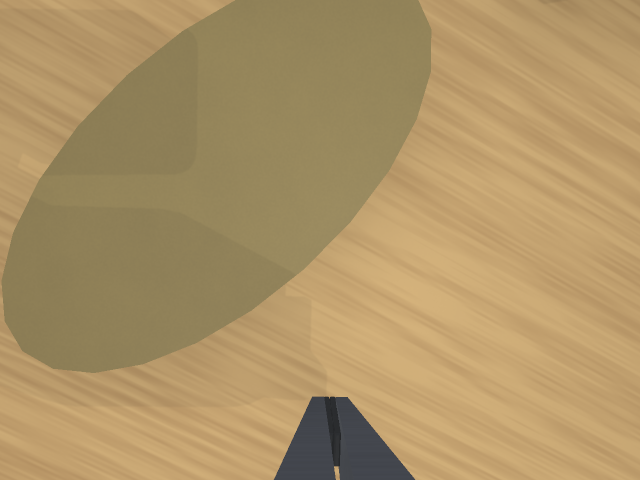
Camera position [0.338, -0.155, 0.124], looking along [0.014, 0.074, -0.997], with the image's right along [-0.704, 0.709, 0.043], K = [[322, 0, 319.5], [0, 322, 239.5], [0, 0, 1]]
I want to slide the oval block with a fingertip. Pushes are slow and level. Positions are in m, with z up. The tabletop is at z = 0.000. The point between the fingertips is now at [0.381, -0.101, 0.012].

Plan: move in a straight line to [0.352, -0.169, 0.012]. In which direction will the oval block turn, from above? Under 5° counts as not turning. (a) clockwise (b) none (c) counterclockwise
b

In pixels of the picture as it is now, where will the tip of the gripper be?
[250, 221]

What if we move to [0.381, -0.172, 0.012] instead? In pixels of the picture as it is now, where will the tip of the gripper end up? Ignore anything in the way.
[184, 275]

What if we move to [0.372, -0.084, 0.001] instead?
[373, 406]
